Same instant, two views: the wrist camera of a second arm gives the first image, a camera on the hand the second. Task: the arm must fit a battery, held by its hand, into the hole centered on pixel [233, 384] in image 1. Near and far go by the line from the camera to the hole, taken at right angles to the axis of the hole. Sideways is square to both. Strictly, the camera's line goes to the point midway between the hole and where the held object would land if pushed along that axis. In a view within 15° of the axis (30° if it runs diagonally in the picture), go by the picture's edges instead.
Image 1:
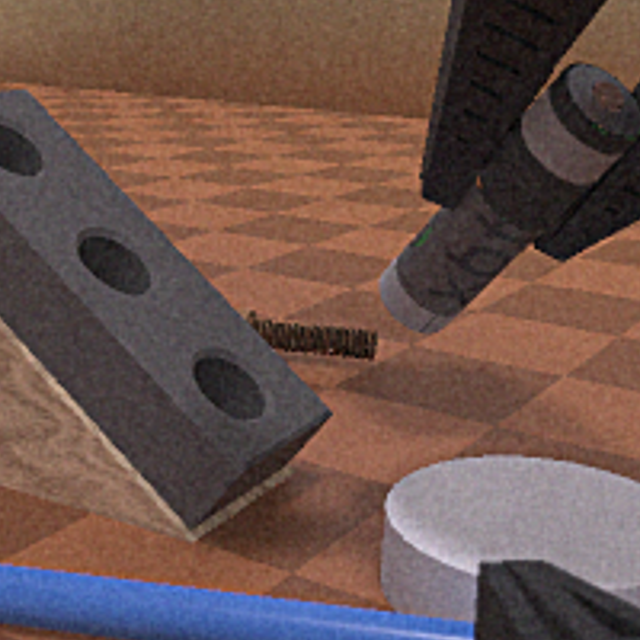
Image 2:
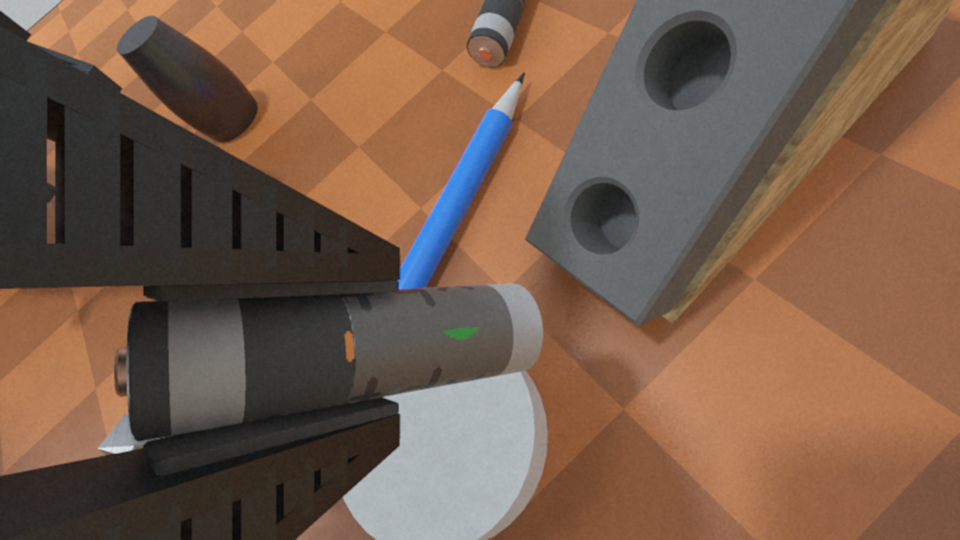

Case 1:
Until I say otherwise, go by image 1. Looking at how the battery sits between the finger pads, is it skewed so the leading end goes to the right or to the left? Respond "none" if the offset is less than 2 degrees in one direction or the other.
none
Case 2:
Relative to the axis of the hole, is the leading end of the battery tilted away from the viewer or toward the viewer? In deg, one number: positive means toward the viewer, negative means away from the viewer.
-15
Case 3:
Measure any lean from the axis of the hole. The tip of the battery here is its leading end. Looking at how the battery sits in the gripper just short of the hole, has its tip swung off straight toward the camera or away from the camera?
Its tip has swung 15° away from the camera.
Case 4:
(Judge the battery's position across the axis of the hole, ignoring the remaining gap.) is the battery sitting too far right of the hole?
yes
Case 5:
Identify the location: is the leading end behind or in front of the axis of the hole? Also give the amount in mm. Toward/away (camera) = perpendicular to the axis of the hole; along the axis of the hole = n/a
8 mm behind
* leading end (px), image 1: (413, 300)
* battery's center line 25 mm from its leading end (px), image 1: (499, 210)
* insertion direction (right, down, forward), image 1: [-0.52, 0.62, 0.59]
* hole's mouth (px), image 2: (598, 219)
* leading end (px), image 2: (515, 327)
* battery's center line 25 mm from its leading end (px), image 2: (366, 344)
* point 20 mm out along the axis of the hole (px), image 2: (544, 222)
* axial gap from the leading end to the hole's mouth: 32 mm
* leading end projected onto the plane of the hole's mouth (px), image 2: (609, 296)
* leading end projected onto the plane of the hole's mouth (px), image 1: (308, 417)
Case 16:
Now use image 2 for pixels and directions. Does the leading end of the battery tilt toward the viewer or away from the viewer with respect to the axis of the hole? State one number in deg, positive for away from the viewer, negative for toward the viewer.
-13
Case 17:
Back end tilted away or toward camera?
away
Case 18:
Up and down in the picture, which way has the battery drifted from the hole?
Down
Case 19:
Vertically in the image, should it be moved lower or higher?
Higher
